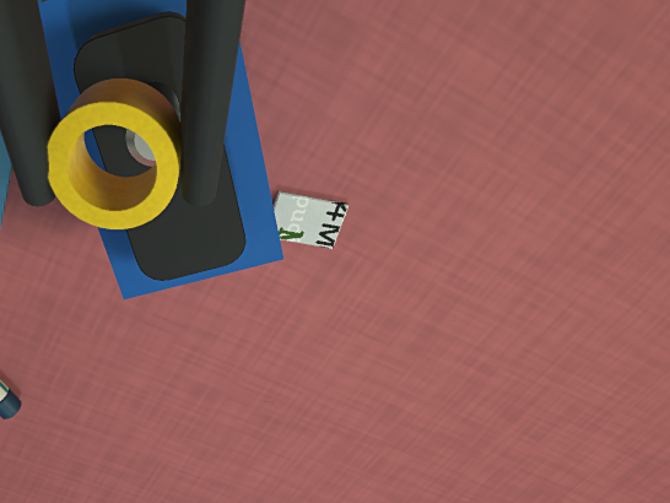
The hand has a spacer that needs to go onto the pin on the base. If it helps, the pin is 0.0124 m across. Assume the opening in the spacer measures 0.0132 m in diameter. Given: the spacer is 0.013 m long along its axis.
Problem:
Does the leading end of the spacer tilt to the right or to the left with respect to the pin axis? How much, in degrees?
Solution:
Right, 5°

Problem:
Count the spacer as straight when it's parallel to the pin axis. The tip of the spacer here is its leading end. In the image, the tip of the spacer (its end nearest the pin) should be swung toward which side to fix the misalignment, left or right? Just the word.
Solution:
left

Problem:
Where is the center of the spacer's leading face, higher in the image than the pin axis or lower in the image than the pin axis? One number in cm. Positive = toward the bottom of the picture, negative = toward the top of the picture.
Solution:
-0.71

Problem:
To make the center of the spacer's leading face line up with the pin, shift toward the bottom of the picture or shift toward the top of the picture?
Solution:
Down

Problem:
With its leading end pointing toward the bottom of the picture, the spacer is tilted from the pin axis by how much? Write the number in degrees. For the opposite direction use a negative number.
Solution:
-5

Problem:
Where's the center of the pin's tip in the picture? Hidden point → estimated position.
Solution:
[154, 140]

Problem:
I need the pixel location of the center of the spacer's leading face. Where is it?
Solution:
[123, 139]

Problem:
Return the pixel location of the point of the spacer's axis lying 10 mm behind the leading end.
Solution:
[114, 161]

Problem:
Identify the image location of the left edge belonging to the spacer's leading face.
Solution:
[65, 137]

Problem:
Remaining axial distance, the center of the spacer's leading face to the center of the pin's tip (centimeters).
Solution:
Unclear when looking along the axis: roughly 2.40 to 3.70 cm. A side view would help.

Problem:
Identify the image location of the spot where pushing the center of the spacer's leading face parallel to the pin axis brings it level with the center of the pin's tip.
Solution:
[129, 105]

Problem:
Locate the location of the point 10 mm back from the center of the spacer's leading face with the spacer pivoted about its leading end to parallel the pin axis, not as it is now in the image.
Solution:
[120, 156]

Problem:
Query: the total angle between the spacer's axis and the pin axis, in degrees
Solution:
7°
